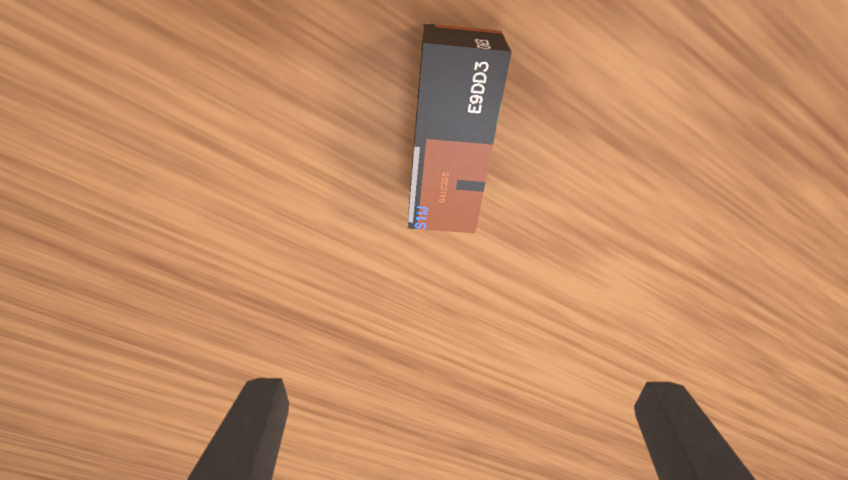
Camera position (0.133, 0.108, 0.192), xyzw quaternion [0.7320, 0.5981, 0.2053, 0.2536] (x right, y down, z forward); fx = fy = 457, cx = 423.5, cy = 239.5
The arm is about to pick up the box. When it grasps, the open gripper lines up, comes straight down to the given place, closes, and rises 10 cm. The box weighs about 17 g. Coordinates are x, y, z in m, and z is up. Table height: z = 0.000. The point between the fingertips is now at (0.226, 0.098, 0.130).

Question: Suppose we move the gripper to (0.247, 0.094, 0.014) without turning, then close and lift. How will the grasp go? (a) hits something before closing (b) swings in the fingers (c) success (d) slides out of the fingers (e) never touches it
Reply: c

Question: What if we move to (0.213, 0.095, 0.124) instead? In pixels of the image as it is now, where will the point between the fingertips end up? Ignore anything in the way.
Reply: (441, 336)

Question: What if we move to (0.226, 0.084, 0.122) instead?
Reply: (408, 370)
